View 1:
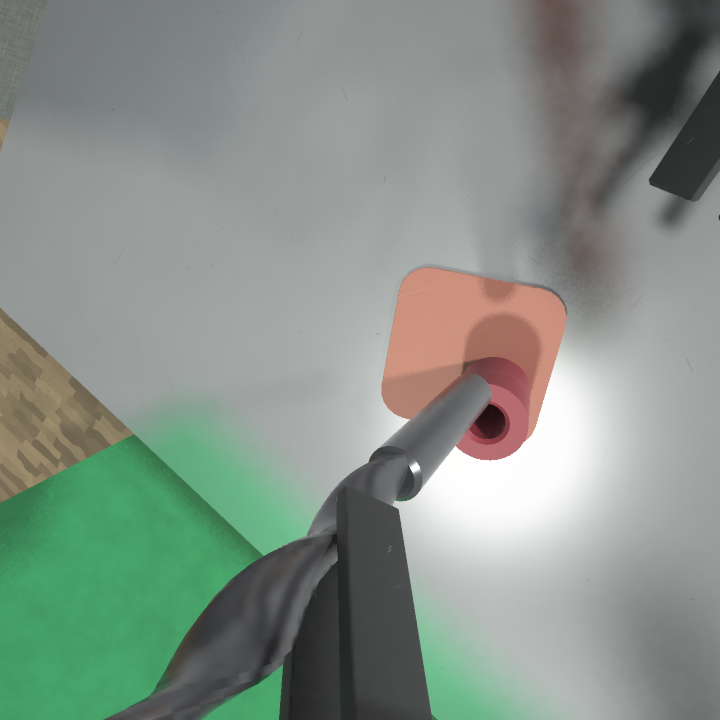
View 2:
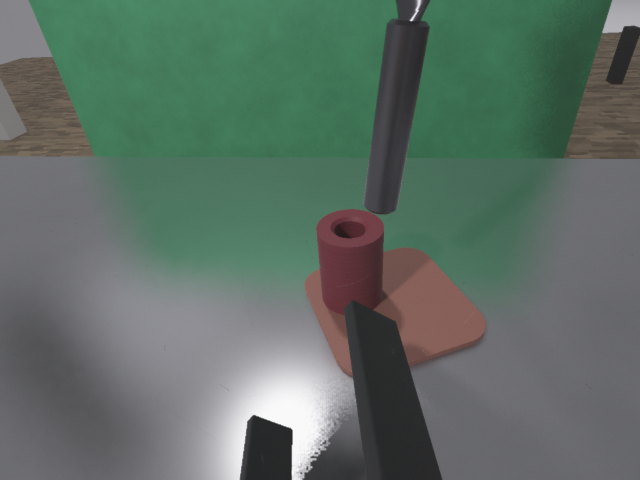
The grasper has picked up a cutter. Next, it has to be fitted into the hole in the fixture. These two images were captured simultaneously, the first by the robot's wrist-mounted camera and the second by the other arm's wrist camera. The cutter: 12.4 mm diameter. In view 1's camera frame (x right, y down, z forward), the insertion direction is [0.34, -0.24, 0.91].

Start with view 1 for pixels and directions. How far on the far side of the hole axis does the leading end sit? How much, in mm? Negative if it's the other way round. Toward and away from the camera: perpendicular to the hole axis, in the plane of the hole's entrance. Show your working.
View 1: leading end at (472, 391), hole at (485, 422)
View 2: leading end at (379, 208), hole at (349, 226)
Let g be the gap along the axis, d the offset away from view 1's camera, and s the offset to the right in view 1
s ≈ -7.0 mm
In view 1 it looks -8.1 mm out along the axis: 0.37 g + 0.93 d + 0.05 s = -8.1
In view 2 it looks 6.5 mm out along the axis: 0.83 g + 0.54 d - 0.17 s = 6.5
Solving: g = 15.9 mm, d = -14.7 mm
Answer: -14.7

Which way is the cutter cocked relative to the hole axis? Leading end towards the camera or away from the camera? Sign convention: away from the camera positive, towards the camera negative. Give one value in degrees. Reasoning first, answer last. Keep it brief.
Leading end at (472, 391)
50 mm back along its center line: (410, 456)
If it were straight, that would be at (444, 460)
The difference has a component of 8.8 px away from the camera
At about 4.05 px/mm, that's 8.8 / 4.05 = 2.2 mm
Its back end leans asin(2.2 / 50) = 3° that way, so its leading end points towards the camera
Answer: -3

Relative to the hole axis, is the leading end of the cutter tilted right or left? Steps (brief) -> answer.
Leading end at (472, 391)
50 mm back along its center line: (410, 456)
If it were straight, that would be at (444, 460)
The difference has a component of 33.4 px left
At about 4.62 px/mm, that's 33.4 / 4.62 = 7.2 mm
Its back end leans asin(7.2 / 50) = 8° that way, so its leading end points right
Answer: Right

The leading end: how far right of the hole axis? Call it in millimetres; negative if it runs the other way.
-7.0
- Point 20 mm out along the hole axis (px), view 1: (478, 446)
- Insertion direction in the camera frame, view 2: [0.07, 0.81, 0.58]
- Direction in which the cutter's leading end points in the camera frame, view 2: [-0.06, 0.85, 0.52]
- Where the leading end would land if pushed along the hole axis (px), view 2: (378, 243)
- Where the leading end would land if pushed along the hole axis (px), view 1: (477, 377)

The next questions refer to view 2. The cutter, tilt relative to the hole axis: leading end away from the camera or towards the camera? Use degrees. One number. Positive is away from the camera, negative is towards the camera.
-5

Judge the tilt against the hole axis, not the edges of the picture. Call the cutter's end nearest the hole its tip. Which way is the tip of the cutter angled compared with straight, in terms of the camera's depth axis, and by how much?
Toward the camera, 5°
